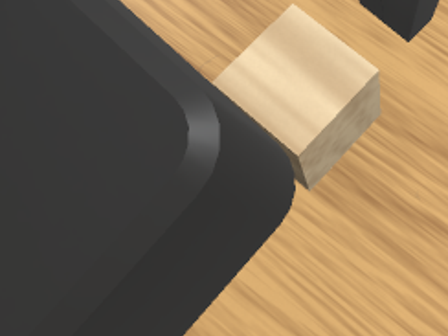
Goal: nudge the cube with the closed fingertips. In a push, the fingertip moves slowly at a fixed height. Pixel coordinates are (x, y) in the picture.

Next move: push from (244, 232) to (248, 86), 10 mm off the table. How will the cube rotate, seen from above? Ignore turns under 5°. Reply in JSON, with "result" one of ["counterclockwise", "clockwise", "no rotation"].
{"result": "clockwise"}
